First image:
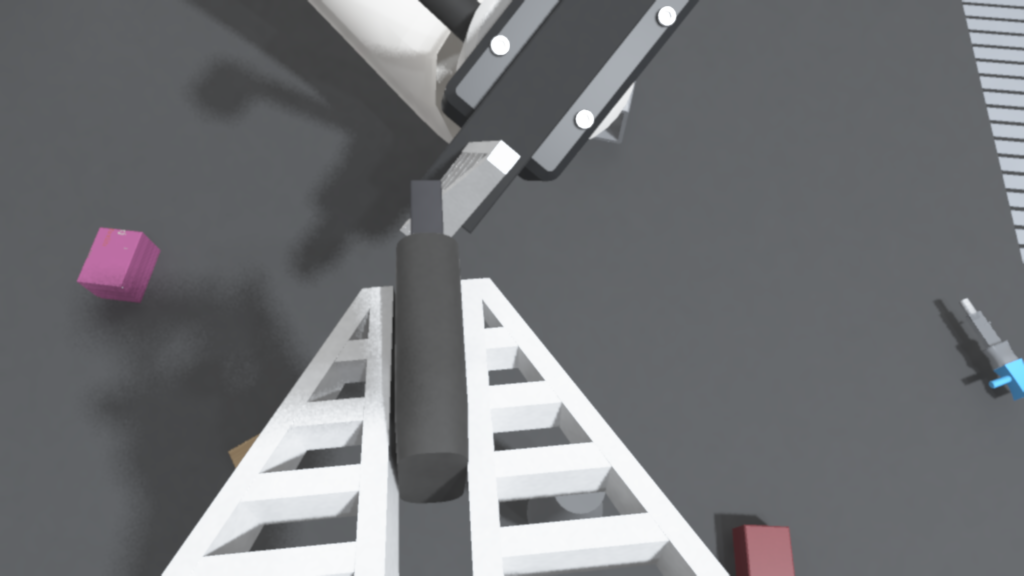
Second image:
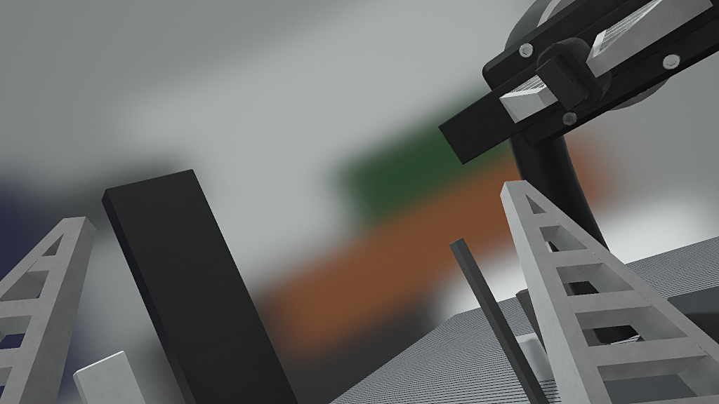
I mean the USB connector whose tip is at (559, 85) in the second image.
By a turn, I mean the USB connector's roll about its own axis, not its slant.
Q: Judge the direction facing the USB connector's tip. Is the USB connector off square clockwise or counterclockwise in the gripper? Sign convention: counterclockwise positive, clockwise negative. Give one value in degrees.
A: +7
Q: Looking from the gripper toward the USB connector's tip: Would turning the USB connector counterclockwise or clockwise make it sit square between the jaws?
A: counterclockwise
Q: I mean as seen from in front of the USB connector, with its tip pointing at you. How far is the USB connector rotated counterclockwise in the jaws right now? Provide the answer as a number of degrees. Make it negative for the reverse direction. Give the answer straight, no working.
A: +7
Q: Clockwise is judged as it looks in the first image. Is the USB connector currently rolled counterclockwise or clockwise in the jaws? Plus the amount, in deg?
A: clockwise, 7 degrees
